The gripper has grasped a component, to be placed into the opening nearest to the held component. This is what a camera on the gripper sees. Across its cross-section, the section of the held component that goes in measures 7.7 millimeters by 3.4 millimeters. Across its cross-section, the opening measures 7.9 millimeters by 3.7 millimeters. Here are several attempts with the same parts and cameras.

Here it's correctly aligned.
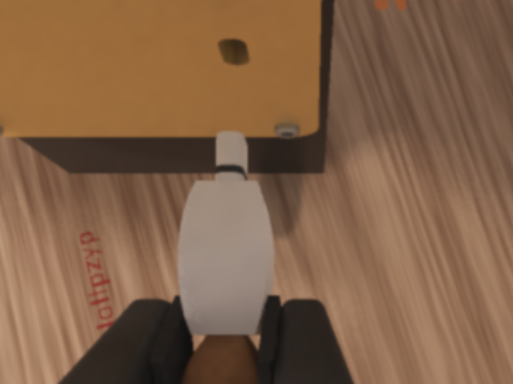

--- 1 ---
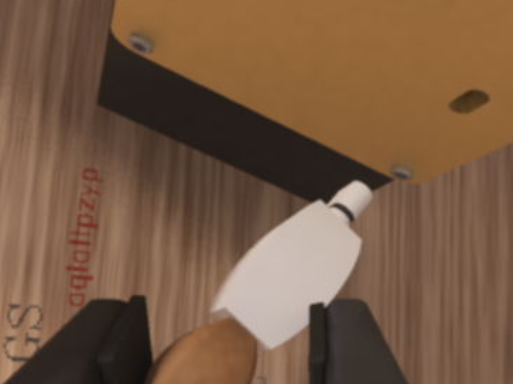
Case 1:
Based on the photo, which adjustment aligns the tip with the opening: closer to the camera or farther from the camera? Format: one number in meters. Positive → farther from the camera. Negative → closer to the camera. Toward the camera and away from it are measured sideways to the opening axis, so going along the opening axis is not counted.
0.0032
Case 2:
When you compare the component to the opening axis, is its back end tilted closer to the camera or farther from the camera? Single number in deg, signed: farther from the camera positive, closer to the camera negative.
-10
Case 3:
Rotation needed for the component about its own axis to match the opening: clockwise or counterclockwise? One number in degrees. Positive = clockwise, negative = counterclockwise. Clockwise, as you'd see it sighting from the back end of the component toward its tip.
2
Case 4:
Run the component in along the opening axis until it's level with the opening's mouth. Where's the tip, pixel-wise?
(396, 70)

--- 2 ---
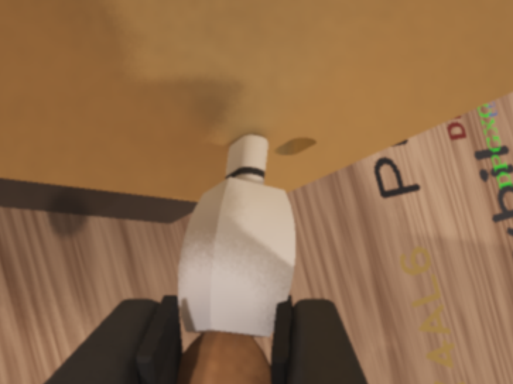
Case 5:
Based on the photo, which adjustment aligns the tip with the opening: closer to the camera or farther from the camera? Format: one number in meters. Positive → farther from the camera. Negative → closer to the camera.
0.0019
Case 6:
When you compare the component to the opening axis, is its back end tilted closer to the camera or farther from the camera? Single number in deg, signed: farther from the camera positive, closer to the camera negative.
-2
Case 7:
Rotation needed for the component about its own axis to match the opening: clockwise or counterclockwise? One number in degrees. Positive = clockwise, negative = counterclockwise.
3
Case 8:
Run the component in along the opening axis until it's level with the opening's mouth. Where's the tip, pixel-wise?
(248, 141)
